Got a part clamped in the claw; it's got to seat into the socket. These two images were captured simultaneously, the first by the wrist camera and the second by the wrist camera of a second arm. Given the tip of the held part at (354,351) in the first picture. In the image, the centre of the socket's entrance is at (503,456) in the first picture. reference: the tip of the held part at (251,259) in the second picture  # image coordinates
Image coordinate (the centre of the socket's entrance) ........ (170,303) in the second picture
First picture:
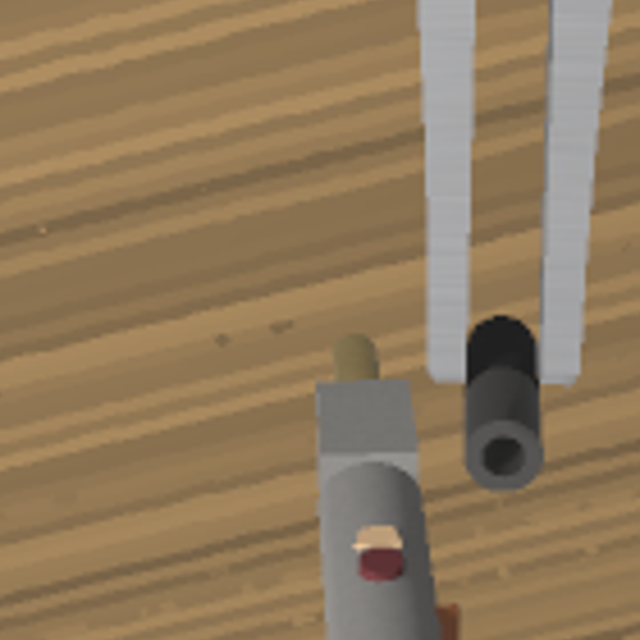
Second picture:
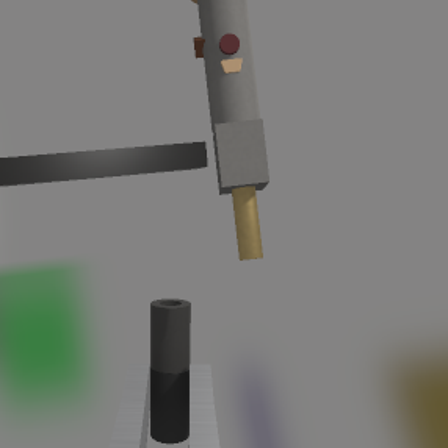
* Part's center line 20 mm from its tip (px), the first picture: (369,496)
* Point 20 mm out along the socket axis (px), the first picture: (505,563)
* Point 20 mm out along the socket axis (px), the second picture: (171,195)
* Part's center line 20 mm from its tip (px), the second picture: (237,134)
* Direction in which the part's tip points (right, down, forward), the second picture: [0.11, 0.99, -0.01]
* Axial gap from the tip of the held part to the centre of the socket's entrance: 10.8 mm
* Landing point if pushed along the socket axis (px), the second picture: (249,325)
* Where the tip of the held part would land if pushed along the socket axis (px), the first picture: (362,304)
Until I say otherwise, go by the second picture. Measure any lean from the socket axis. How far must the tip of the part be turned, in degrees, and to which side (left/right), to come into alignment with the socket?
7 degrees, left
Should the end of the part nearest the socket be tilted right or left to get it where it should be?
left
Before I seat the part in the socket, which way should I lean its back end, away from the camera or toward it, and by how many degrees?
Toward the camera, by 10 degrees.
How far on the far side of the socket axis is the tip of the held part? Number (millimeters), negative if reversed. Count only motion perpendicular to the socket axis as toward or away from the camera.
-14.6
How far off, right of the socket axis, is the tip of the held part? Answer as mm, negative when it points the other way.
13.6
